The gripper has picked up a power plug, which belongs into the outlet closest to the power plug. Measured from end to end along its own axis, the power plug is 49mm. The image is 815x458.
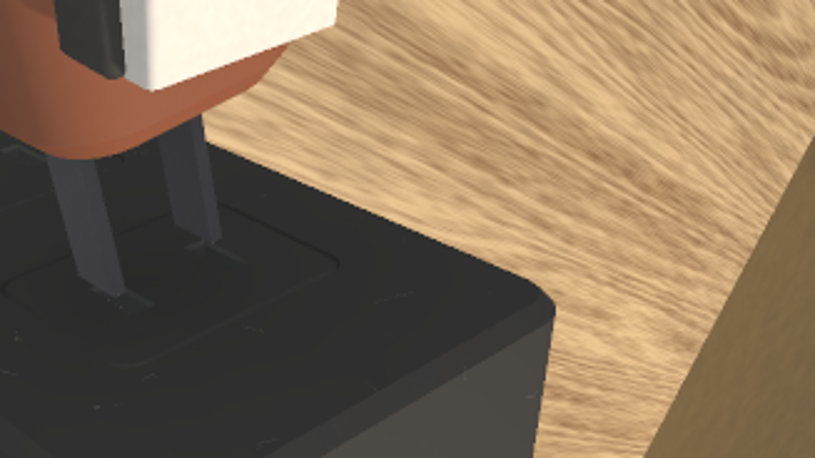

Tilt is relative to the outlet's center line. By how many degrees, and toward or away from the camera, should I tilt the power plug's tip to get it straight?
3 degrees, toward the camera.

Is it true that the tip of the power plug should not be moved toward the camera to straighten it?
No

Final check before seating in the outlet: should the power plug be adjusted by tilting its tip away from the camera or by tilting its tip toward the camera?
It should be adjusted by tilting its tip 3° toward the camera.

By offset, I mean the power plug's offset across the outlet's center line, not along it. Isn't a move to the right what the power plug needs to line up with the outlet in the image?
Yes

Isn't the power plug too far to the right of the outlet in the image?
No

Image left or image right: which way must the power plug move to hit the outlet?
Image right

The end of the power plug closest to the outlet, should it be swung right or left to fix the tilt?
It should be swung left.

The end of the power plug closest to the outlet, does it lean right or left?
It leans right.
